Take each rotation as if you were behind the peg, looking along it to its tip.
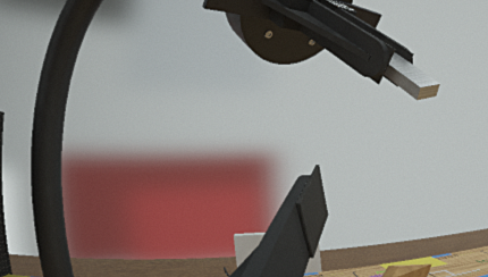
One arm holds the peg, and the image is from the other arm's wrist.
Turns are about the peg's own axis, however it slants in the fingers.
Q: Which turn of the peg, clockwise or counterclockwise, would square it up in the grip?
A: counterclockwise
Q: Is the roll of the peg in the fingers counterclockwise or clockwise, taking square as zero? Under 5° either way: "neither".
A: clockwise
